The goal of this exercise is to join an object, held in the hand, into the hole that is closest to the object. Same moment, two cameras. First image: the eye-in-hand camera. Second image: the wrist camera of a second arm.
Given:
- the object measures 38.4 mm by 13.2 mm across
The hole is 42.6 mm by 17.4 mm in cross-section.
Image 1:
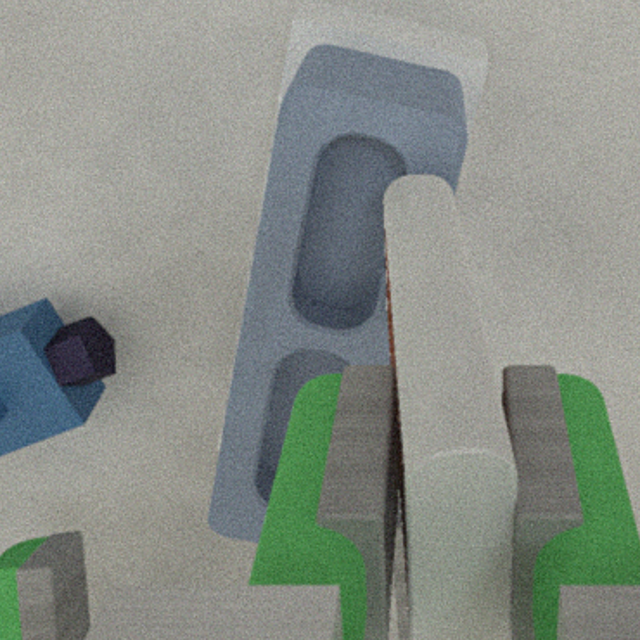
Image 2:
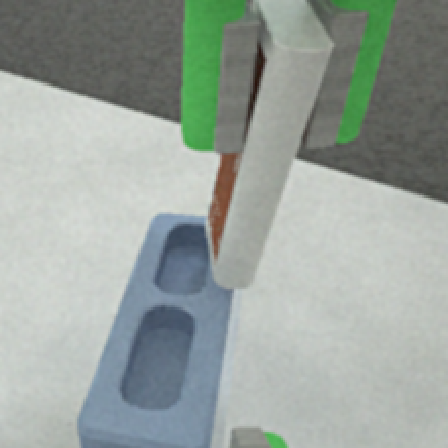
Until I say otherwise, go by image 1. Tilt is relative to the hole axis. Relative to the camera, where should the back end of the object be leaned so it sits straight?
Toward the camera
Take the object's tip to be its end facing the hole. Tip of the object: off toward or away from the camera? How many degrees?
Toward, 4°
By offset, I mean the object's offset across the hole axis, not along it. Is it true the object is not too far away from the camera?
No
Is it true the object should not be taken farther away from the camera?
Yes
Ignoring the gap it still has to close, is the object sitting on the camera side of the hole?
No
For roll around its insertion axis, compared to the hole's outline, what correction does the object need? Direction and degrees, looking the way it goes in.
Clockwise 13°
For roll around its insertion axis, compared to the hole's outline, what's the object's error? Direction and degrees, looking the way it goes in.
Counterclockwise 13°
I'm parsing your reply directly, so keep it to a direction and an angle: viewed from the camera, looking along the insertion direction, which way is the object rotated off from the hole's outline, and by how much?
counterclockwise 13°
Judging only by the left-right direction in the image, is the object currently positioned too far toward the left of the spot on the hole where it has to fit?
No
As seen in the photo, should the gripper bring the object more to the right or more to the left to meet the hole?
It should bring it more to the left.
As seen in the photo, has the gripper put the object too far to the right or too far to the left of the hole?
It has put it too far to the right.
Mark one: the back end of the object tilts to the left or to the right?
right
